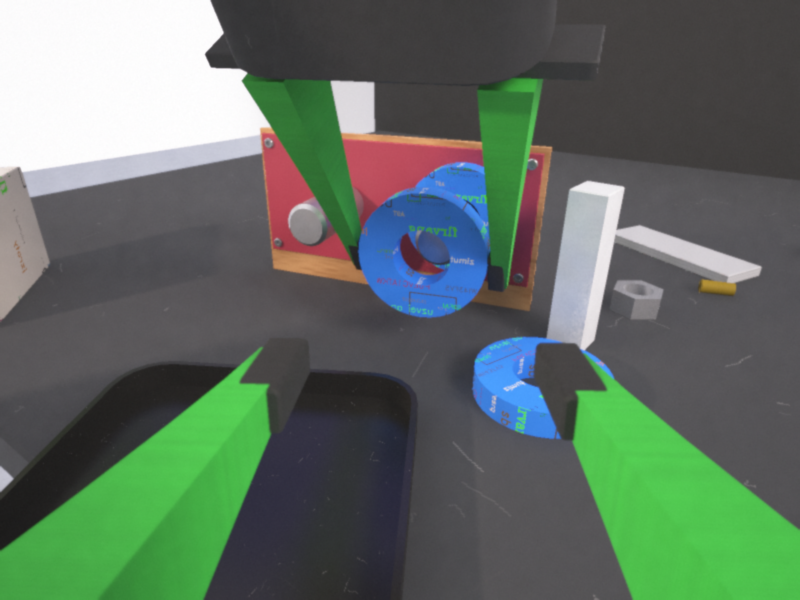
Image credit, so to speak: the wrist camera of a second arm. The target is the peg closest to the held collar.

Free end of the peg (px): (436,244)
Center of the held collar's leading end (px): (427,249)
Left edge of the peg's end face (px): (417,241)
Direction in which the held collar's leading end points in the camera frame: [0.26, -0.42, 0.87]
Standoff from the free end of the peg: 8.3 mm
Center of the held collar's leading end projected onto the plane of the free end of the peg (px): (432,243)
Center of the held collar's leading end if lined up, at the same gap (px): (431,249)
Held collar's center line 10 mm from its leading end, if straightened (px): (420,256)
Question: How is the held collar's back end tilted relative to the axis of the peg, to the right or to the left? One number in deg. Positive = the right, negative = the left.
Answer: +5
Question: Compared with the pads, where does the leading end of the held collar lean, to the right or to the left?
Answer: Left
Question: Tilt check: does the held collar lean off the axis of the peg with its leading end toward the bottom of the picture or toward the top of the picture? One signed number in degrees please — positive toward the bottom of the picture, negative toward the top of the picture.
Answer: 0
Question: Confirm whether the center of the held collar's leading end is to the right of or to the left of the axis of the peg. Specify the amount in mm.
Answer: Left, 2.3 mm
